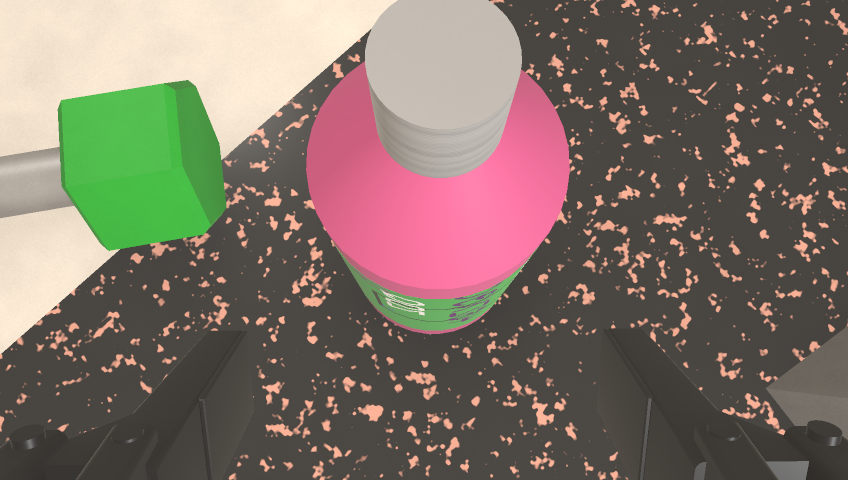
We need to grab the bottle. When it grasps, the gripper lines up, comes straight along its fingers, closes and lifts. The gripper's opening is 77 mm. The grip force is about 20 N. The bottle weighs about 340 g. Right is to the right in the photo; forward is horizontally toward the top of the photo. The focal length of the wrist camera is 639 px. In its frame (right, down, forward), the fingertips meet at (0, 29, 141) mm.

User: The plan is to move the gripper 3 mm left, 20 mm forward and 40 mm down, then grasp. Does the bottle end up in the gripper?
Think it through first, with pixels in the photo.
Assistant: Open fingertips: (282, 305) and (548, 304)
Their height above the table: 89 mm
Way in: clear.
The fingers overlap it by 17 mm from their tips.
They meet a corner or a slope.
That's too steep for friction to hold.
Answer: No

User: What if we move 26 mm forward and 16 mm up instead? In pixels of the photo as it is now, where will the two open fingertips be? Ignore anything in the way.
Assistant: (238, 241) and (612, 238)

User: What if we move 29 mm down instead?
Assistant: (280, 374) and (570, 373)

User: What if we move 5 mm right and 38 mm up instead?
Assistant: (222, 363) and (692, 360)

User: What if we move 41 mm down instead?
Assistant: (289, 376) and (561, 374)

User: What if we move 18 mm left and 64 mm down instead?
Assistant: (247, 378) and (489, 376)

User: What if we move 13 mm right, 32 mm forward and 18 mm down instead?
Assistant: (326, 247) and (622, 245)

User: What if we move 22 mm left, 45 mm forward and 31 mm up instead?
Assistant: (106, 123) and (510, 121)
